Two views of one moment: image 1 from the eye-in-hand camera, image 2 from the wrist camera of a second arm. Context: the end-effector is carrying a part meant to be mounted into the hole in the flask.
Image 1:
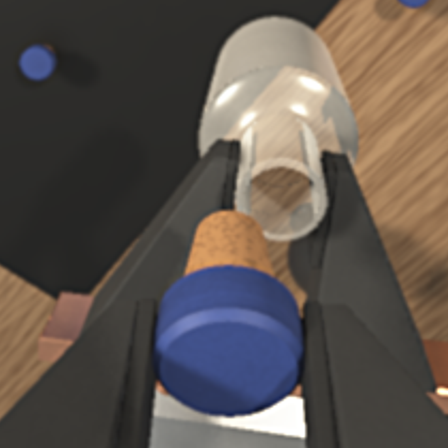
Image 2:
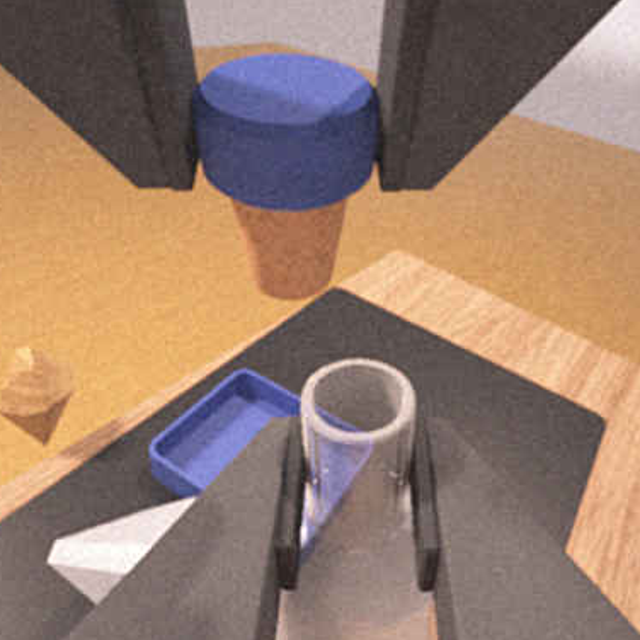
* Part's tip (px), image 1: [229, 238]
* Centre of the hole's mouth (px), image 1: [281, 201]
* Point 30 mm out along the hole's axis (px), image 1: [286, 302]
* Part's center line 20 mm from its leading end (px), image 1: [228, 345]
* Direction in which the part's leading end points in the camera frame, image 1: [0.03, -0.47, 0.88]
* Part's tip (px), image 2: [292, 271]
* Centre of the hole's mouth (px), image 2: [358, 396]
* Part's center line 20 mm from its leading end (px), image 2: [288, 122]
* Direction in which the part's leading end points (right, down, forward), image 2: [-0.06, 0.74, 0.67]
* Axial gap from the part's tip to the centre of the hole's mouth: 19.1 mm
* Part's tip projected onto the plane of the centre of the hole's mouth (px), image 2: [300, 384]
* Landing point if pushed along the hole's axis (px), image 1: [235, 184]
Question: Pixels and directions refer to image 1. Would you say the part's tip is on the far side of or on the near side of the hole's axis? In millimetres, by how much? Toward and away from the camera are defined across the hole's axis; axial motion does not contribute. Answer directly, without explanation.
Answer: Near side, 3.0 mm
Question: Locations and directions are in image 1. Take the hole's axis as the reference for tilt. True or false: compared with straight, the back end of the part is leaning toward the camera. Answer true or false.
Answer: false
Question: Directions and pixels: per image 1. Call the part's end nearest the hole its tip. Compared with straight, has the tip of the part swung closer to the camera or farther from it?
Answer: closer
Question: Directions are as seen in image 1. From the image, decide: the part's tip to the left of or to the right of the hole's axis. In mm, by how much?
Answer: Left, 8.0 mm
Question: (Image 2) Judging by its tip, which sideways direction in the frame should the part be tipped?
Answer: Right
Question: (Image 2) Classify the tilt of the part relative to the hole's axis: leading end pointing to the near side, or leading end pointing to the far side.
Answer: Far side
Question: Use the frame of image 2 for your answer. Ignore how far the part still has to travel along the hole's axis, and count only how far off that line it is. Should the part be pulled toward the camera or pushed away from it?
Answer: pulled
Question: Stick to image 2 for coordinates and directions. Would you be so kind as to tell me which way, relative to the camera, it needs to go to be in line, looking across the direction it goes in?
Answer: Toward the camera
